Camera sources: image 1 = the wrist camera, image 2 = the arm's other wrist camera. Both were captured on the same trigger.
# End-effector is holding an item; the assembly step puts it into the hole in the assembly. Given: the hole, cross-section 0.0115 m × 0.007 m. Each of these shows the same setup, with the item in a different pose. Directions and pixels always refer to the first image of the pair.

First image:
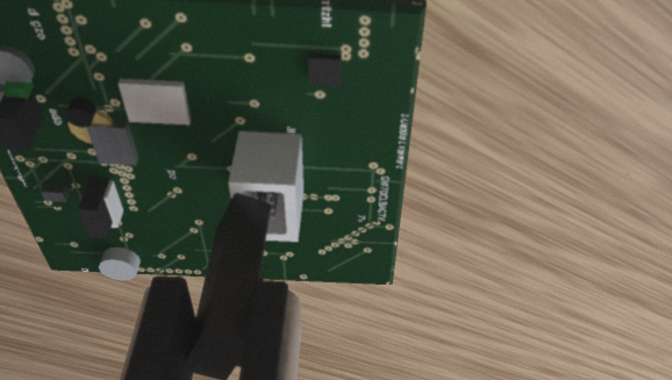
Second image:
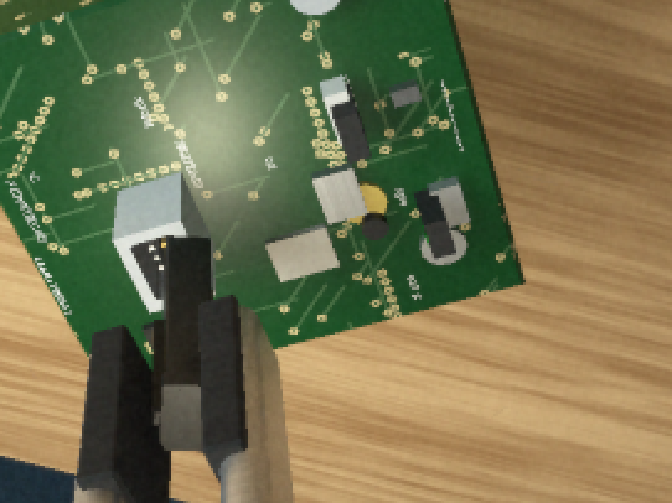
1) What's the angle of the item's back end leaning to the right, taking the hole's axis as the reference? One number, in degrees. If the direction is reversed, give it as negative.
-0.7
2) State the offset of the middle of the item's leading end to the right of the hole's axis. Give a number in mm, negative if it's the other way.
-3
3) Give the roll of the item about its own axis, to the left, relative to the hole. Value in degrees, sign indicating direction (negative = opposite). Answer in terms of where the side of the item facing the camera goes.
-23.4
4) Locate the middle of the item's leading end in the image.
(243, 216)
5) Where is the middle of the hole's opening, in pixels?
(264, 213)
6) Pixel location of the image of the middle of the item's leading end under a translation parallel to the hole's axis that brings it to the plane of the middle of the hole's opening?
(244, 213)

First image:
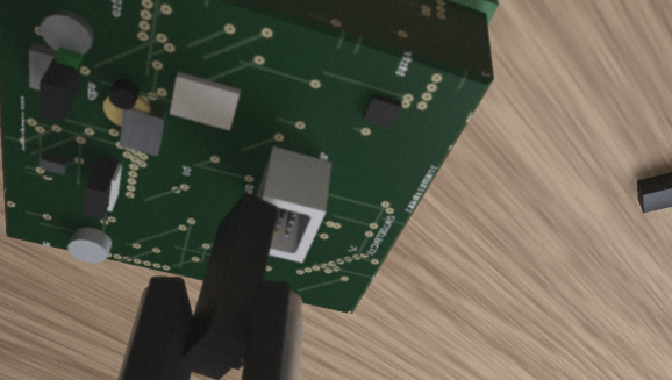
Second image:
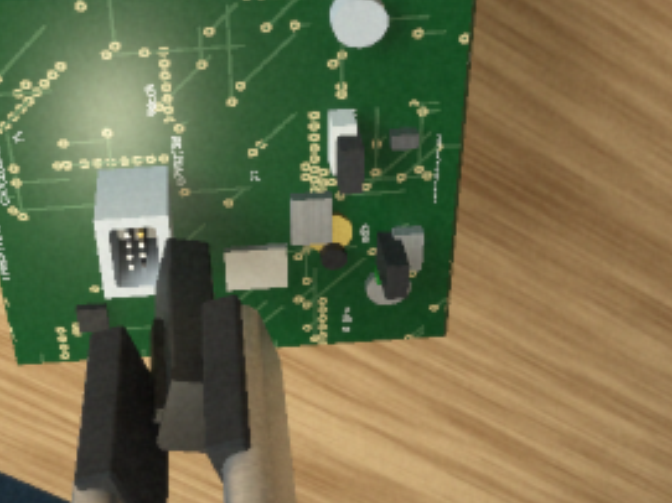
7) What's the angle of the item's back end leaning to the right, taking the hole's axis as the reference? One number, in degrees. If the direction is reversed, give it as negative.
-1.4
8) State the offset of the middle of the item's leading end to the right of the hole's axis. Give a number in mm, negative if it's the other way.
-6
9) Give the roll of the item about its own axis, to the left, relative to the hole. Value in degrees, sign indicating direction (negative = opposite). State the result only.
-14.1
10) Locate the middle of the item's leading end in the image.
(248, 215)
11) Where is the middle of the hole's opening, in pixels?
(283, 231)
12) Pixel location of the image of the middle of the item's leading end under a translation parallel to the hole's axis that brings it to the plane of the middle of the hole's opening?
(248, 214)

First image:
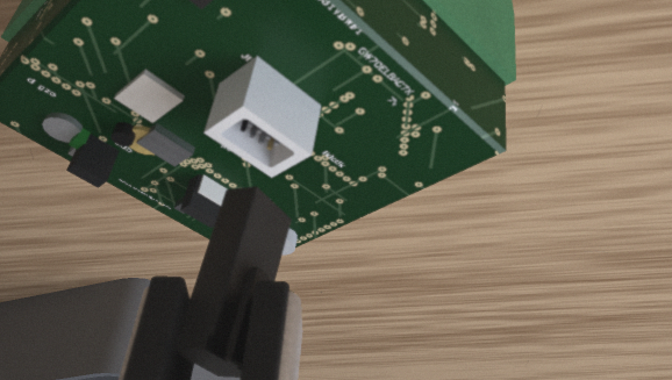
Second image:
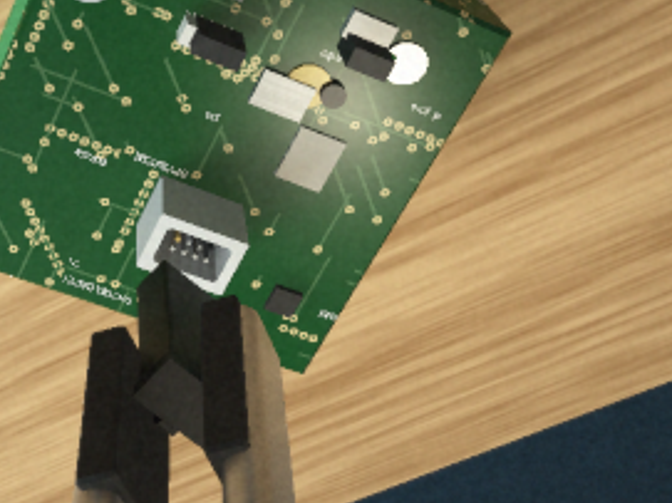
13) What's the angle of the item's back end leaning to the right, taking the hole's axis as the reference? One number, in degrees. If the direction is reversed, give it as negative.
-2.9
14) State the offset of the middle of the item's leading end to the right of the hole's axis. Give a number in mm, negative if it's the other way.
3
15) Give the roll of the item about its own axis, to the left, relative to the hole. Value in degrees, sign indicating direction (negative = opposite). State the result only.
-18.2
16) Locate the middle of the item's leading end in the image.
(259, 204)
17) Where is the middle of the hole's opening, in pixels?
(258, 144)
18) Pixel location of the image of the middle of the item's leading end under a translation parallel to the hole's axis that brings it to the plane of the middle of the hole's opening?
(271, 152)

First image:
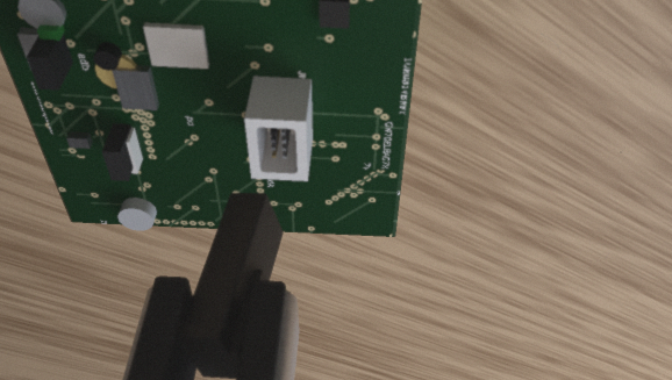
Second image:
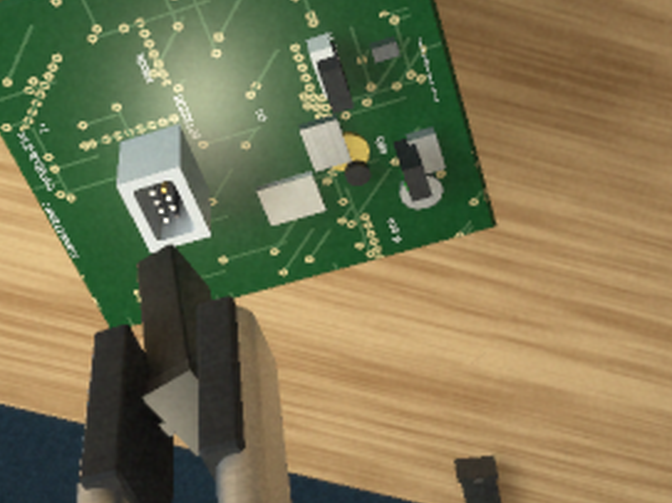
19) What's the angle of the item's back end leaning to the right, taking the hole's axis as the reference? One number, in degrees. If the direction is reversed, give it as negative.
-6.7
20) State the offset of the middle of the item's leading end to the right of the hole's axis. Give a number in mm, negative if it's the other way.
-2
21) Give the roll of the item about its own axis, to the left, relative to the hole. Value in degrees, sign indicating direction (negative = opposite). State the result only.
12.5
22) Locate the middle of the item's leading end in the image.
(257, 212)
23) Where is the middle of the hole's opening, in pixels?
(277, 151)
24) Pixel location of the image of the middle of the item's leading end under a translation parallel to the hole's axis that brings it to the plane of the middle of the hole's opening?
(268, 149)
